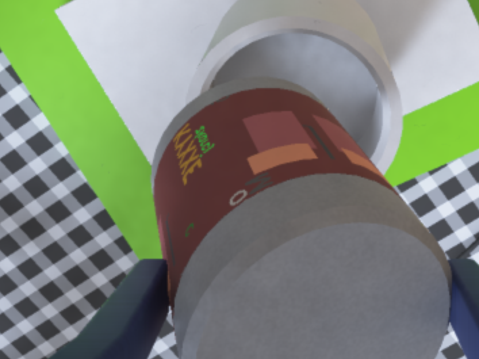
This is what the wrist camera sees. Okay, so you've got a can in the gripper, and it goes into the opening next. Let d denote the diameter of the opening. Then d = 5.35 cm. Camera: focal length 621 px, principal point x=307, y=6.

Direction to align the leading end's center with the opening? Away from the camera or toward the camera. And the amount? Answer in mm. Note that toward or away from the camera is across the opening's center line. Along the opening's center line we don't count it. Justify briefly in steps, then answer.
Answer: Leading end at x=248, y=163, opening at x=293, y=121
Gap along the axis ≈ 15.4 mm
Pushed straight in, it lands at x=253, y=137
Its miss has a component of 20.6 px away from the camera
Scale that way ≈ 3.11 px/mm
Offset = 20.6 / 3.11 = 6.6 mm
Answer: 6.6 mm toward
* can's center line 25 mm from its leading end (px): x=272, y=215
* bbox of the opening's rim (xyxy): [203, 35, 383, 202]
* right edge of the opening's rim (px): x=382, y=131
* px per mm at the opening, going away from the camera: 3.1
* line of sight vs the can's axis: 32°
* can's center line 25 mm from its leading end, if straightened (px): x=238, y=216
